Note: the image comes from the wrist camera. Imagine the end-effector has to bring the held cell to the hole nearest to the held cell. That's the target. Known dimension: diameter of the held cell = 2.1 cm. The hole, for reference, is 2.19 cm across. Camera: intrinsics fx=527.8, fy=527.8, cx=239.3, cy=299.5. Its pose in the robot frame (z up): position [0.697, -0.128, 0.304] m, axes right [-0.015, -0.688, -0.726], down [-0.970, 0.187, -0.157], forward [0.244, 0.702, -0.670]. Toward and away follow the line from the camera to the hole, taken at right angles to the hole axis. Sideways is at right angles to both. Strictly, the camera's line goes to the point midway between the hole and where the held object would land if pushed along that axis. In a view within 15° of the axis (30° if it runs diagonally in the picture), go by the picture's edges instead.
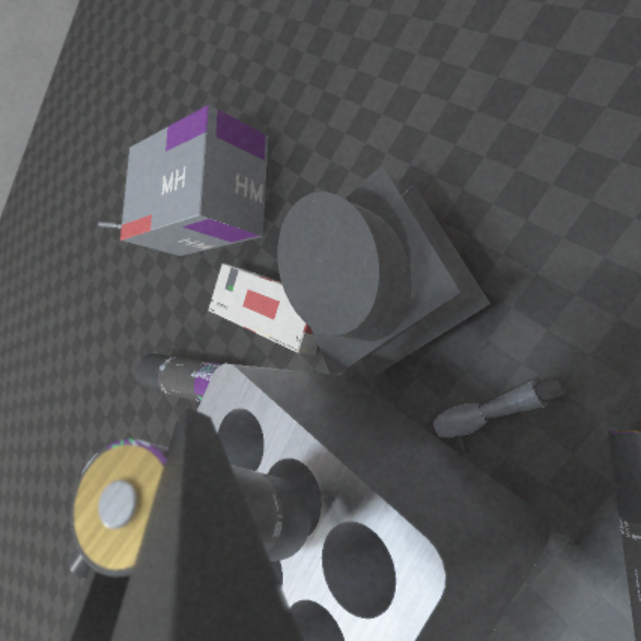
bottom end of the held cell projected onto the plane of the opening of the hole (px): (291, 515)
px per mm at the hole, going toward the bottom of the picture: 3.8
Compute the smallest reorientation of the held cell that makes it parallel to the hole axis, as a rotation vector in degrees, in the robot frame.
[-22, -10, 0]
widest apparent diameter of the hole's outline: 83 px
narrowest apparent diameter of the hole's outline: 57 px
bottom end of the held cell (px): (274, 517)
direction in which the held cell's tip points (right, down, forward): [0.41, 0.37, 0.83]
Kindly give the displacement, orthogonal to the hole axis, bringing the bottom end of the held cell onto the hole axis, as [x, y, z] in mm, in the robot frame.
[4.4, -0.2, 0.0]
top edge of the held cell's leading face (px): (269, 478)
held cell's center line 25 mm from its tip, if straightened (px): (203, 530)
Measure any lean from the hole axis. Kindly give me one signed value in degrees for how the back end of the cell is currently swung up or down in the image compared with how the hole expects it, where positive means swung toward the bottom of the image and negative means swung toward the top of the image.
-5°
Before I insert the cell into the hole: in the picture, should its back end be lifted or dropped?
Dropped
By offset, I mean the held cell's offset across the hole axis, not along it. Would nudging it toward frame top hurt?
No
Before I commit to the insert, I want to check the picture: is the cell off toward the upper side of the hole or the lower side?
It's off toward the lower side in the picture.
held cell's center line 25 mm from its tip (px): (236, 514)
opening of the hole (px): (290, 498)
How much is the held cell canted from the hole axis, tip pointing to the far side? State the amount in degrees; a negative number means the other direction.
23
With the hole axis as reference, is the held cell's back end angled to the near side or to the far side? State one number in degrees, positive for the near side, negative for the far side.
23
